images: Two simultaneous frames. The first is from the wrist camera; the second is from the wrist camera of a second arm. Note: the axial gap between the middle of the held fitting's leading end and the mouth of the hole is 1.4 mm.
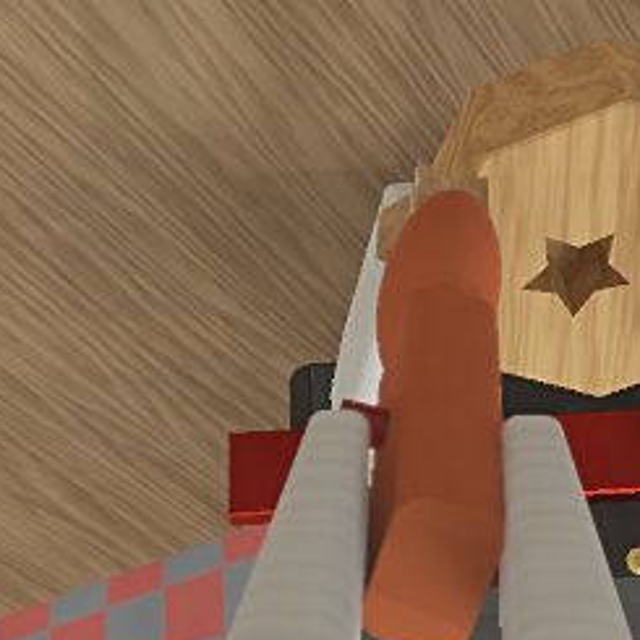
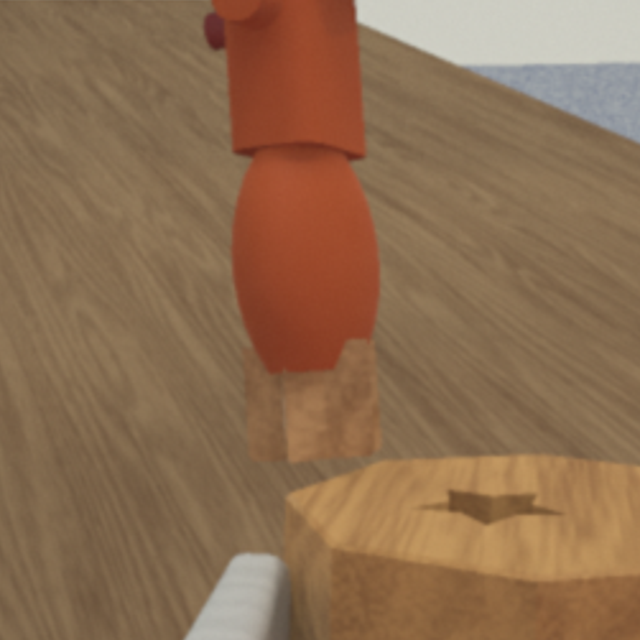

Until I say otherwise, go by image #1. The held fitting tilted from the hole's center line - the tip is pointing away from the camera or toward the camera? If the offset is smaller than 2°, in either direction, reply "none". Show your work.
If it were straight, the held fitting would be seen about 37° from end-on
It's seen about 29° from end-on
Its back end leans 37 - 29 = 8° toward the camera, so its tip points away from the camera
So: away
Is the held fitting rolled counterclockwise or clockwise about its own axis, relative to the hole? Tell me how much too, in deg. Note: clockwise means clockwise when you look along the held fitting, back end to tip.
clockwise, 16°
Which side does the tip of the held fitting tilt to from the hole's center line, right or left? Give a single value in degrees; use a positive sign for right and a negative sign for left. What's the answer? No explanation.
5
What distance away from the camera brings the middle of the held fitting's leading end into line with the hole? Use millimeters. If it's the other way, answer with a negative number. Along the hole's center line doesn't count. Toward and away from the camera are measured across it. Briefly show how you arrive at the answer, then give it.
Image #1: tip at (439, 207), hole at (577, 272)
Image #2: tip at (320, 457), hole at (490, 505)
Let g be the gap along the axis, d the offset away from image #1's camera, and s the offset to the right in image #1
s ≈ -15.6 mm
In image #1 it looks -12.4 mm out along the axis: 0.65 g + 0.76 d + 0.05 s = -12.4
In image #2 it looks 4.5 mm out along the axis: 0.97 g - 0.23 d + 0.04 s = 4.5
Solving: g = 1.4 mm, d = -16.5 mm
So: 16.5
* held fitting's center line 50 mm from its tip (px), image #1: (434, 459)
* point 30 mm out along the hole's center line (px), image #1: (622, 435)
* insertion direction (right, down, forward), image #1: [-0.08, -0.55, 0.83]
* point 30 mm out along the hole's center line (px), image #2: (500, 197)
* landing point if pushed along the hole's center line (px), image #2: (320, 469)
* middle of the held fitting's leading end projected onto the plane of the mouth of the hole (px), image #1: (438, 200)
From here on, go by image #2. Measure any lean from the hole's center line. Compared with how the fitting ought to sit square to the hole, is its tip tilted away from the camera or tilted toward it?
Toward it
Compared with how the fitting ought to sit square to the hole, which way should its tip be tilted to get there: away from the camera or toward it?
Away from the camera
